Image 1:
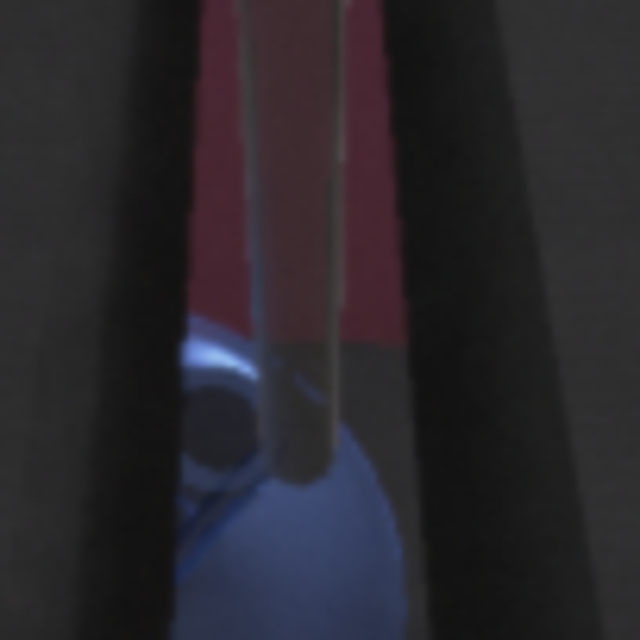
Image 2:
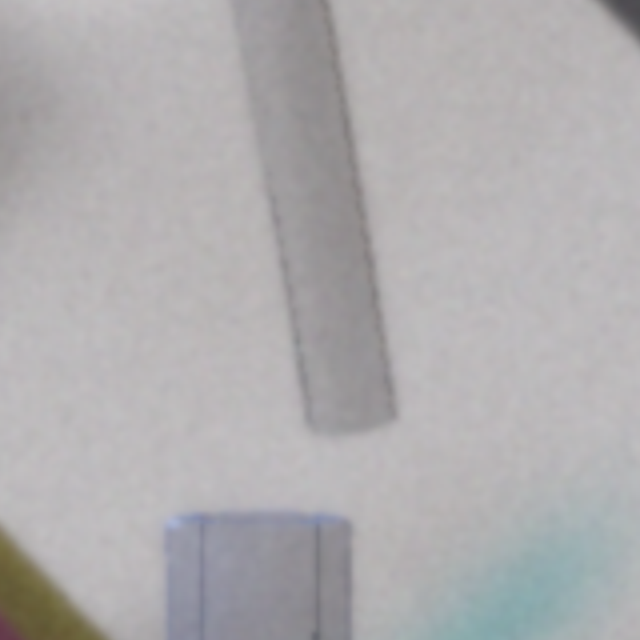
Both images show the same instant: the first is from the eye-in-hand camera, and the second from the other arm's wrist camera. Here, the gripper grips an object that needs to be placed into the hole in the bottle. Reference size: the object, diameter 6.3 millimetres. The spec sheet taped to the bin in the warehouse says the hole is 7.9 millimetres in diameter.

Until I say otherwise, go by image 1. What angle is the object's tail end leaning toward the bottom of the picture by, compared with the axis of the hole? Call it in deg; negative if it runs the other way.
0
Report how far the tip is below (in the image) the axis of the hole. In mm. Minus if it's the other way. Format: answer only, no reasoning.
4
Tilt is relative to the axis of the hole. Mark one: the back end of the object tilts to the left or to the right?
left
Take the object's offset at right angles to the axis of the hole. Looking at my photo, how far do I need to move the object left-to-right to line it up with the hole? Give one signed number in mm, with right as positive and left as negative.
-5 mm
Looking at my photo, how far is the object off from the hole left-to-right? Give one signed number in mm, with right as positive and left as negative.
+5 mm
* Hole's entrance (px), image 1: (217, 427)
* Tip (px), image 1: (298, 451)
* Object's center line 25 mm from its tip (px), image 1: (296, 333)
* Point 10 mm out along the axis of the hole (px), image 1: (248, 385)
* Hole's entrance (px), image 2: (258, 517)
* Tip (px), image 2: (353, 422)
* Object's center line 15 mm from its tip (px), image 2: (316, 206)
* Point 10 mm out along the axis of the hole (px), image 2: (258, 367)
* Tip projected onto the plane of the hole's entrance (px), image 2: (352, 515)
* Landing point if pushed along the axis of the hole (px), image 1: (276, 476)
